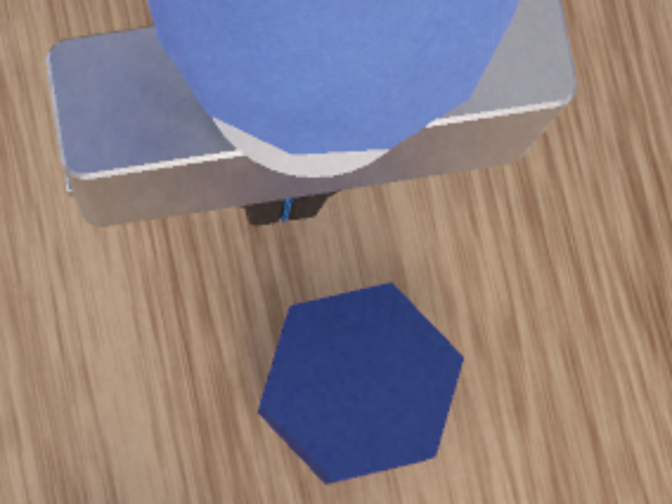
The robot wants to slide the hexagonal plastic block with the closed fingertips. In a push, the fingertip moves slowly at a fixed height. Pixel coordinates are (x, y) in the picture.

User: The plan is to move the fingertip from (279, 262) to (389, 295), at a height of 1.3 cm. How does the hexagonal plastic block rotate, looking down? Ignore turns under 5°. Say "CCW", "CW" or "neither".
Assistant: CW
